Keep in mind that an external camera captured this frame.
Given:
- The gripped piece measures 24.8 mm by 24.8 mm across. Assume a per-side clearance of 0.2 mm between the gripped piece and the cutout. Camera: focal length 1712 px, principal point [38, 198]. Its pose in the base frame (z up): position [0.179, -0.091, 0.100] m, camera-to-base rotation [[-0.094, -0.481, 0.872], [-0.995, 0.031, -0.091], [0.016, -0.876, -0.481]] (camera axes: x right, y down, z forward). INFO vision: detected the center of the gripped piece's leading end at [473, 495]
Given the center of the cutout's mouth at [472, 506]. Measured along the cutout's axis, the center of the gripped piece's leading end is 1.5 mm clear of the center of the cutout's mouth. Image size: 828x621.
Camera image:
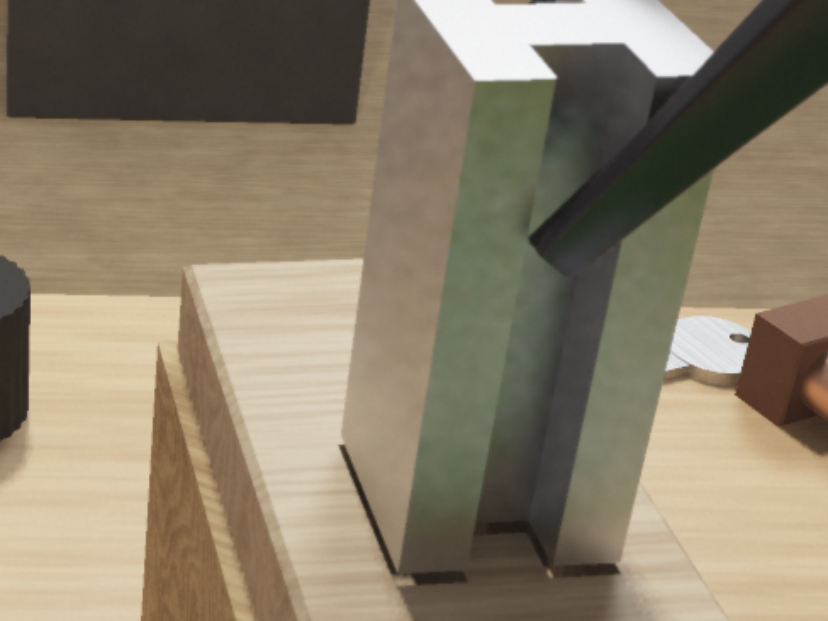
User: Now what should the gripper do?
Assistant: It's lined up and straight, so push it straight in.
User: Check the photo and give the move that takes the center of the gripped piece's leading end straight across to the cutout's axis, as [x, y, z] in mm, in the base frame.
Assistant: [0.0, -0.1, 0.0]
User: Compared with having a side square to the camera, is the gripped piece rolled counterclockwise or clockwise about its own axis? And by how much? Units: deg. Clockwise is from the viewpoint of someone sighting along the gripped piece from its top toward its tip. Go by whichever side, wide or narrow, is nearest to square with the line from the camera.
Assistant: Counterclockwise, 24°
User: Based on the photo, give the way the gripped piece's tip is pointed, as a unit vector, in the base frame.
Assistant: [0.00, 0.00, -1.00]
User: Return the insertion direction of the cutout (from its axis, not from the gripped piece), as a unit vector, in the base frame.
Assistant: [0.00, 0.00, -1.00]
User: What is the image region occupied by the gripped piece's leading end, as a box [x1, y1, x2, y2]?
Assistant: [346, 427, 610, 571]
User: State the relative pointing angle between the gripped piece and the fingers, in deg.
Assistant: 39°
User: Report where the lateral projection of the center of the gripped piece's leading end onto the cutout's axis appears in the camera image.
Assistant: [474, 495]
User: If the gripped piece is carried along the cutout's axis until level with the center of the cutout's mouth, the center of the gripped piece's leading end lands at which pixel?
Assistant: [471, 506]
